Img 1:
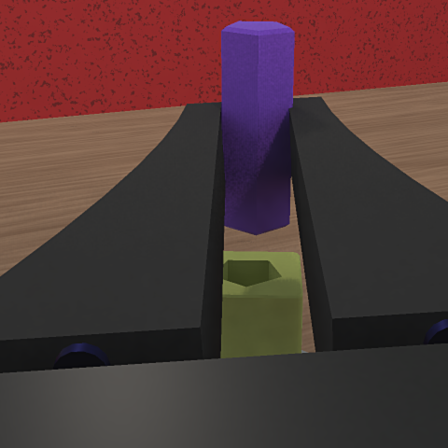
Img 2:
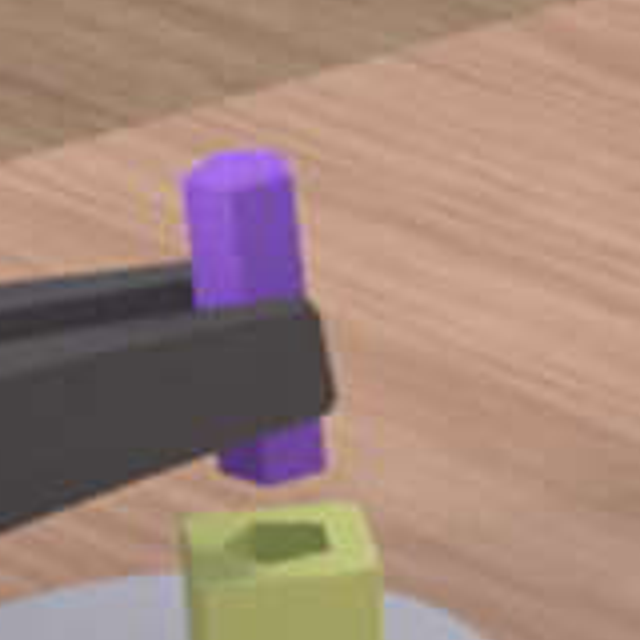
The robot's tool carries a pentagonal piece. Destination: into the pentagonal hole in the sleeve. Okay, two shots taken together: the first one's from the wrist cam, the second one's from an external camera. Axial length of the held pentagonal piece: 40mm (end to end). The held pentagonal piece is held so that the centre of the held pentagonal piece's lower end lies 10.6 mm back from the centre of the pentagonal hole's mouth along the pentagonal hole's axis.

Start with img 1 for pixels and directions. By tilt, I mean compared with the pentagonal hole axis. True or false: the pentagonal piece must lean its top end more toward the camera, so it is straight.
False

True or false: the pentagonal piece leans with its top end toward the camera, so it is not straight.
True

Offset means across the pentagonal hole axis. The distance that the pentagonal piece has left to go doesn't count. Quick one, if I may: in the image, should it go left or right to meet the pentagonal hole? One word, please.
left
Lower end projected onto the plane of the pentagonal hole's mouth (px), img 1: (255, 271)
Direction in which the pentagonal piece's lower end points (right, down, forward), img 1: [-0.02, 0.96, 0.28]
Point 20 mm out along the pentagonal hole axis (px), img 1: (248, 178)
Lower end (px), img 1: (255, 222)
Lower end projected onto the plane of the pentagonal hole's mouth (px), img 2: (280, 546)
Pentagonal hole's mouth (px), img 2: (279, 541)
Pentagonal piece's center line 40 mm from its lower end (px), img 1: (257, 25)
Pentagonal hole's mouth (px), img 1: (247, 271)
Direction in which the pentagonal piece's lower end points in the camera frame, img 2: [0.06, 0.91, 0.42]

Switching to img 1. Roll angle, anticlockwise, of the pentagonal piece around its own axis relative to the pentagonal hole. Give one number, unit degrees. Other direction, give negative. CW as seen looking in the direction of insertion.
2
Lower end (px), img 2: (276, 468)
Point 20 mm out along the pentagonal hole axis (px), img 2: (270, 393)
